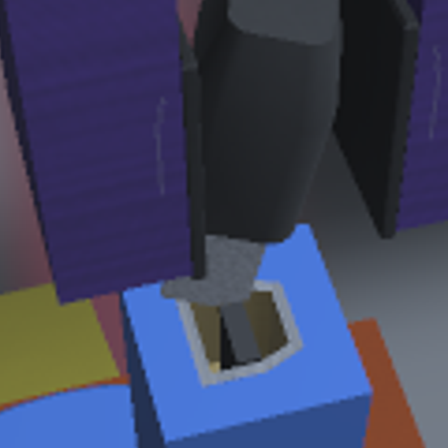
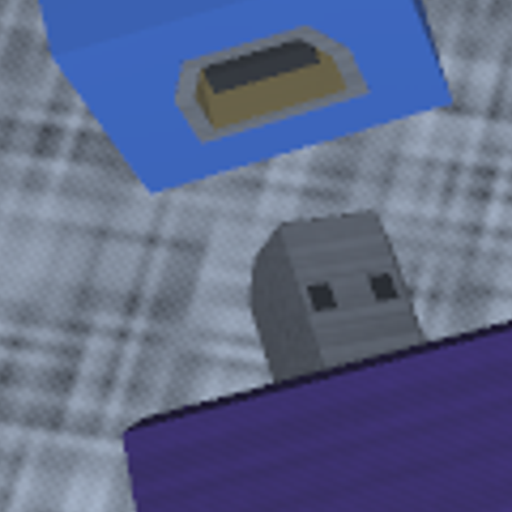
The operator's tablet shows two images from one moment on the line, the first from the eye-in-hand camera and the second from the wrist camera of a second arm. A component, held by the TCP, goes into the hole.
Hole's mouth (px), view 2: (266, 81)

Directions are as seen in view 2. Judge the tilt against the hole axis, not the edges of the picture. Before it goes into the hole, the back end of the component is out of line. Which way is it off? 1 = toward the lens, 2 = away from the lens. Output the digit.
1

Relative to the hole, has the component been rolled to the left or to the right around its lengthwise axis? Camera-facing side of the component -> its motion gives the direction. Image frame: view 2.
Right

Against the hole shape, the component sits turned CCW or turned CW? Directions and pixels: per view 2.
CW
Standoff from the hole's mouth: 10.3 mm

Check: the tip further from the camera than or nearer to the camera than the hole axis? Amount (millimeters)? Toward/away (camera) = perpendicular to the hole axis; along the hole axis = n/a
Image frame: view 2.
2.8 mm further
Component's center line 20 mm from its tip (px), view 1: (251, 111)
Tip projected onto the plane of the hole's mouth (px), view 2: (279, 102)
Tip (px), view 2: (320, 252)
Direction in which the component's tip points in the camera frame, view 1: [-0.18, 0.45, 0.88]
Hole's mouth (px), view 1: (240, 326)

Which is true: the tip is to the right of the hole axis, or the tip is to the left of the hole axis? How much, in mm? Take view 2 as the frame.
0.4 mm right

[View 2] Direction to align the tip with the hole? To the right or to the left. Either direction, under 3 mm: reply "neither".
neither
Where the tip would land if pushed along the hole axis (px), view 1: (210, 334)
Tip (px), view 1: (208, 266)
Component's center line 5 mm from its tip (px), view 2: (342, 319)
